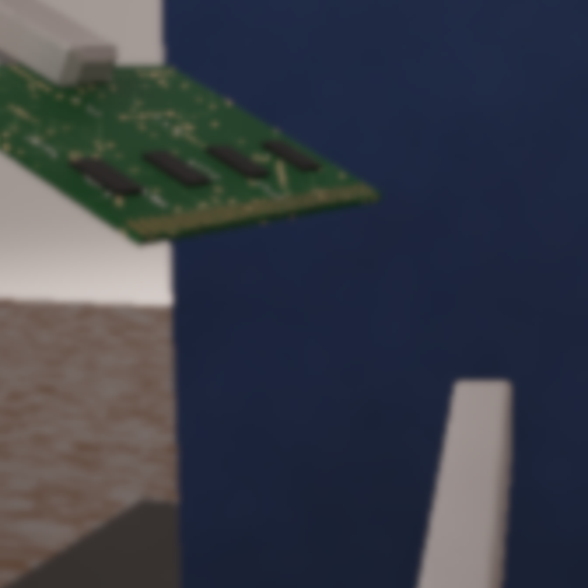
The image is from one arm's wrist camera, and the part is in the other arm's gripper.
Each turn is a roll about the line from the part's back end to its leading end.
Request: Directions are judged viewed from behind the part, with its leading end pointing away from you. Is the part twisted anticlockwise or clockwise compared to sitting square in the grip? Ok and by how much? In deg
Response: 1.8 degrees anticlockwise
